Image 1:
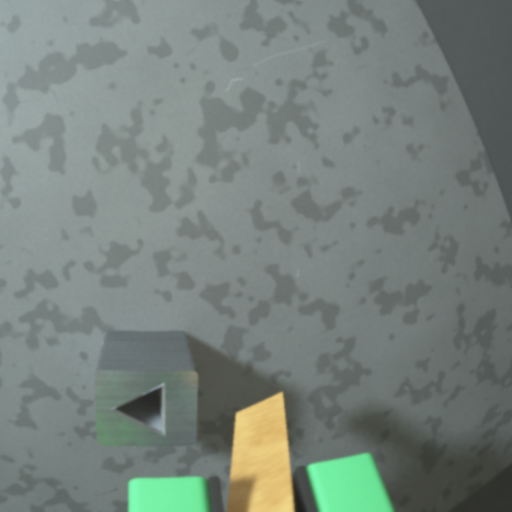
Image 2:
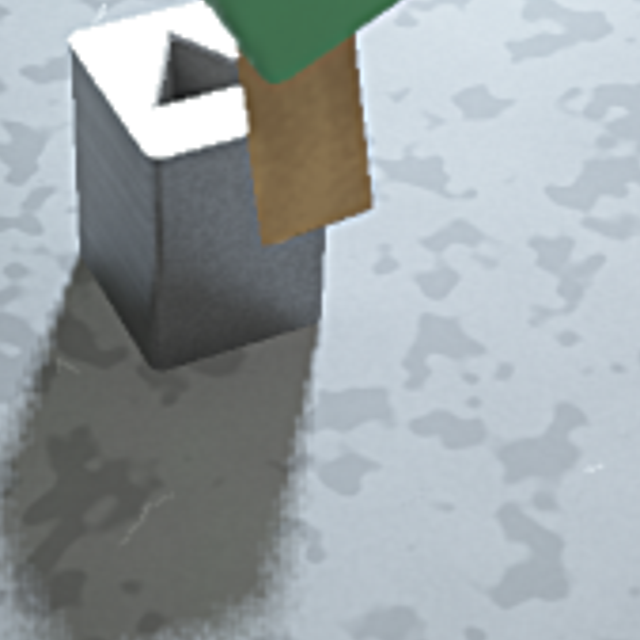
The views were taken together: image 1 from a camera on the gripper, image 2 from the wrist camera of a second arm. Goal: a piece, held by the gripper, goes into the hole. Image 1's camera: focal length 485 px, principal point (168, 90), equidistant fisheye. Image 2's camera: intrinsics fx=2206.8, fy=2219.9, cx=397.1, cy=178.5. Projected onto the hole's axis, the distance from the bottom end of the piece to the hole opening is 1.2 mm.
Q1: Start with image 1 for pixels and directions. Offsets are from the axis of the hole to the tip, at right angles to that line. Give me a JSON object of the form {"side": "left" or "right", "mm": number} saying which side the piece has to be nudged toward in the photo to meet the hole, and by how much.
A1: {"side": "left", "mm": 23.0}
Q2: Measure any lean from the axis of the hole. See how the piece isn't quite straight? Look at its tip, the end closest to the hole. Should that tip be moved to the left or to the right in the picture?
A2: Left
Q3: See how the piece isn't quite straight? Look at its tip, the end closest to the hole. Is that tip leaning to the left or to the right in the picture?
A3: Right
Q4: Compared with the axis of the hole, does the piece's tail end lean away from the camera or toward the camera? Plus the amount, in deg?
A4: 0.0°
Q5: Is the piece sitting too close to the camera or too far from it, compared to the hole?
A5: Too far
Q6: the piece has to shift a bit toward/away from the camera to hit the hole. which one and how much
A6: toward, 6.8 mm
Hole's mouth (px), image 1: (146, 410)
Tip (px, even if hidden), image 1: (265, 411)
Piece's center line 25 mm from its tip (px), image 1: (267, 486)
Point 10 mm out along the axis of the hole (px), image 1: (146, 434)
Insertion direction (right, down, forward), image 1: [-0.05, 0.17, 0.98]
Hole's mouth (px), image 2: (199, 71)
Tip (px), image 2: (303, 218)
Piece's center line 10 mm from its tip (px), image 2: (290, 112)
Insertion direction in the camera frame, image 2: [-0.06, 0.78, 0.62]
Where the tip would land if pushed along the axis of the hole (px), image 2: (302, 228)
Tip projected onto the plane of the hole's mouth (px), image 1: (264, 409)
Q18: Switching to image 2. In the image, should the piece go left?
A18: Yes
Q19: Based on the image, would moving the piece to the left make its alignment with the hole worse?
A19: No
